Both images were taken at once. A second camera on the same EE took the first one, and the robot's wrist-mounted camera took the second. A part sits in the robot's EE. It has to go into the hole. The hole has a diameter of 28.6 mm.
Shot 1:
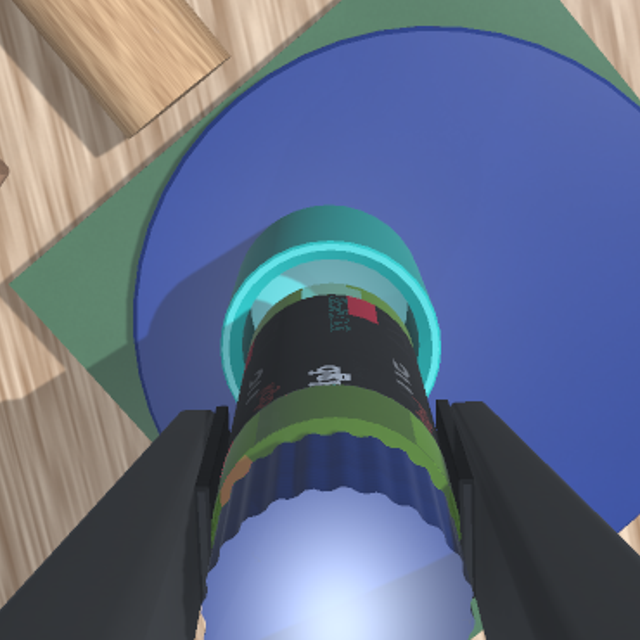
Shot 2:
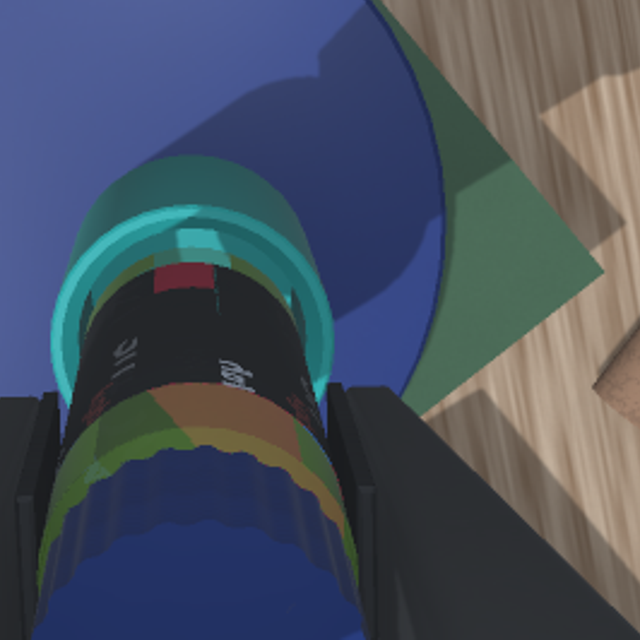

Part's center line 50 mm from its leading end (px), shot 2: (197, 555)
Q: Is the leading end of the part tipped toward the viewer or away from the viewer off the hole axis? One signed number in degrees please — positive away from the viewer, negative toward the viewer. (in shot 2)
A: 0.0
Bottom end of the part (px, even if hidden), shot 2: (191, 345)
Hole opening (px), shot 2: (192, 344)
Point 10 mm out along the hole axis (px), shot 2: (192, 374)
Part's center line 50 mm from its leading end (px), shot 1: (335, 517)
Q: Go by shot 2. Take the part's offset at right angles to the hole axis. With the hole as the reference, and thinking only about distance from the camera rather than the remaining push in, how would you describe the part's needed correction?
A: Further from the camera
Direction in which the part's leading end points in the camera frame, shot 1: [0.01, -0.13, 0.99]
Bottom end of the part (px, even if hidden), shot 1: (331, 360)
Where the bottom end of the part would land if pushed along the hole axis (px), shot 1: (331, 354)
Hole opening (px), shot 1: (330, 349)
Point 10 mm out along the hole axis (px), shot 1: (331, 371)
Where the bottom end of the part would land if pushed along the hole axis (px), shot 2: (191, 338)
